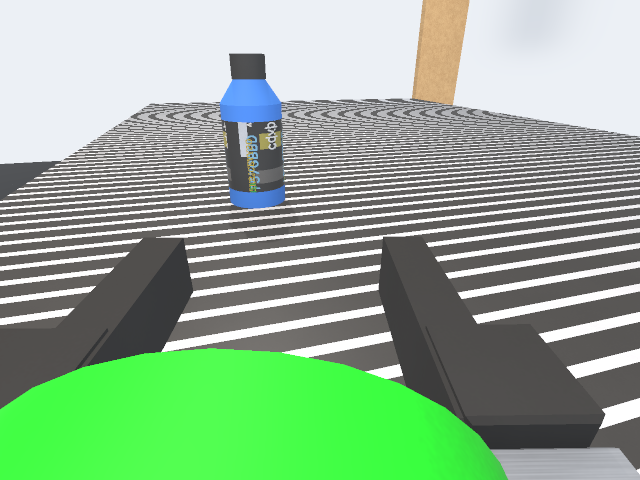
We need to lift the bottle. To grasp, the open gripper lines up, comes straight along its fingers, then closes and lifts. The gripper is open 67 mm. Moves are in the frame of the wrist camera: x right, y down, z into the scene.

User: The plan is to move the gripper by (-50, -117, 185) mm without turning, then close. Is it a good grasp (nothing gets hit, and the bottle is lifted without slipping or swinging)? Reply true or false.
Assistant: true

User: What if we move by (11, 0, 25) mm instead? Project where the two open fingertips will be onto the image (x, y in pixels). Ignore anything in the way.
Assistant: (237, 259) and (396, 258)

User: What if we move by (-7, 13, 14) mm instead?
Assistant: (186, 293) and (357, 292)

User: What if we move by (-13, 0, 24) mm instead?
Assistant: (179, 259) and (339, 258)

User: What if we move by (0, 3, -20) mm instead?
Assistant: (164, 277) and (391, 276)

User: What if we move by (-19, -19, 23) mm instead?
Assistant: (163, 213) and (324, 212)

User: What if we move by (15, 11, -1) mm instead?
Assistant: (231, 294) and (422, 293)

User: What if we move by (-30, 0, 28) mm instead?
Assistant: (142, 259) and (298, 258)
